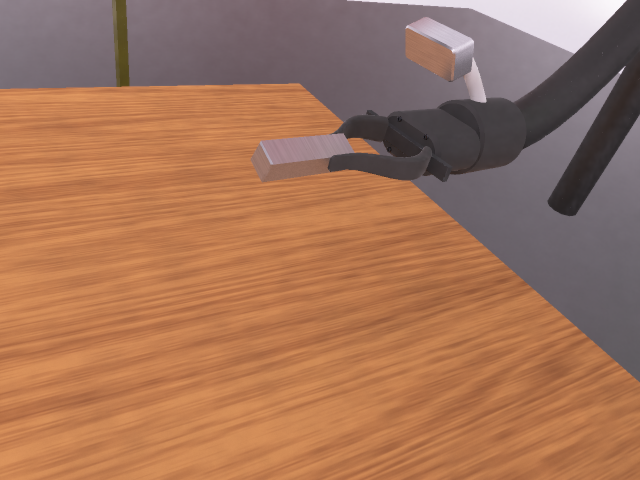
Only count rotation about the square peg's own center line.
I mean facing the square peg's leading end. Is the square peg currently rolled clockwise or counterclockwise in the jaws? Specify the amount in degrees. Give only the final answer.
Clockwise, 23°
